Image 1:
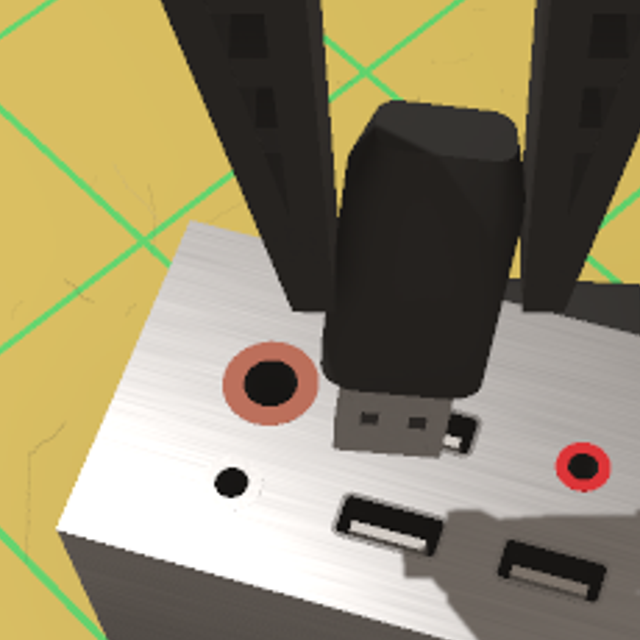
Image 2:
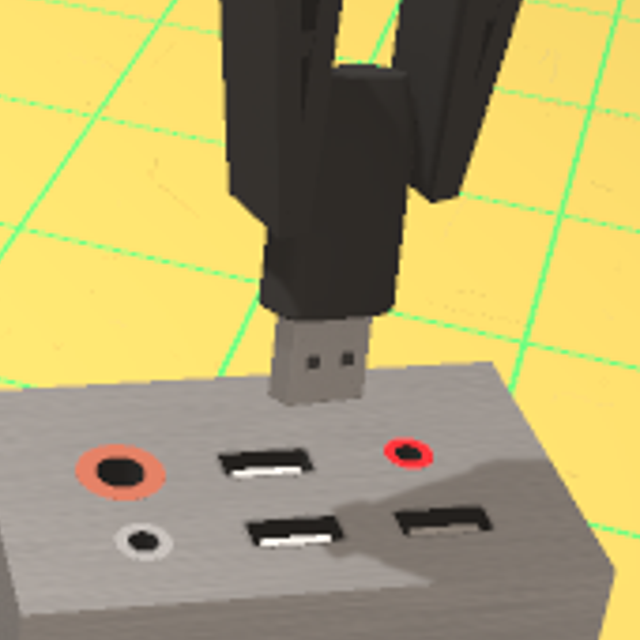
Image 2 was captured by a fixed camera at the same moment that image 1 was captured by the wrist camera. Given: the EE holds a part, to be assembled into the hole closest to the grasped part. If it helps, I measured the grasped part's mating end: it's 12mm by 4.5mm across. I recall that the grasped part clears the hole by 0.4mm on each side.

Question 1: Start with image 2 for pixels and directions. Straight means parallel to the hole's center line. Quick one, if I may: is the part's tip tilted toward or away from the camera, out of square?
Toward
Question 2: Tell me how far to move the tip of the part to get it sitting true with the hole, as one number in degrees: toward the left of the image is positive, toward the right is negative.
2°
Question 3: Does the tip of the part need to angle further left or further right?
Further left
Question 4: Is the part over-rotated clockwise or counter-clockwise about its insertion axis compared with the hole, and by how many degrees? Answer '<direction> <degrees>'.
counter-clockwise 17
